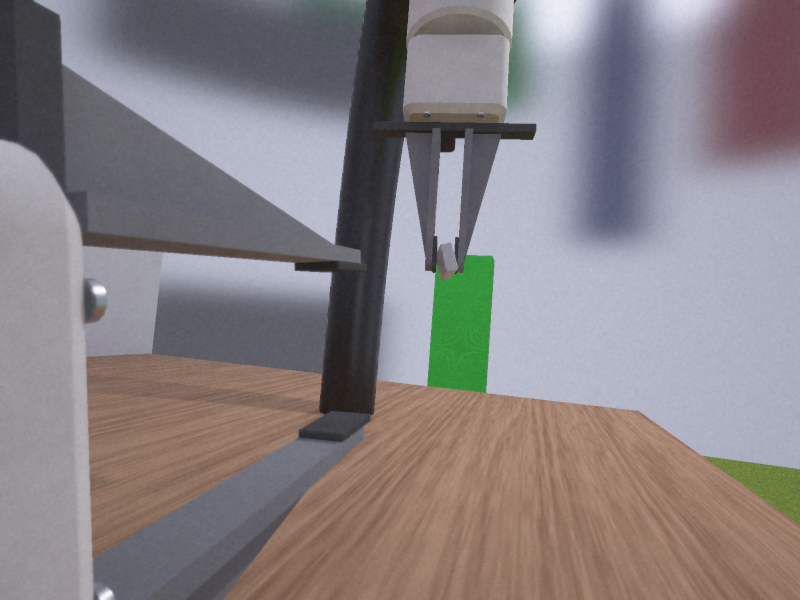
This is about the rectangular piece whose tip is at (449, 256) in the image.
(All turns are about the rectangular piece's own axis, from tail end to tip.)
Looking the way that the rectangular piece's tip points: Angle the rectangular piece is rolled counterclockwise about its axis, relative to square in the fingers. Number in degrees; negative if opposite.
-17
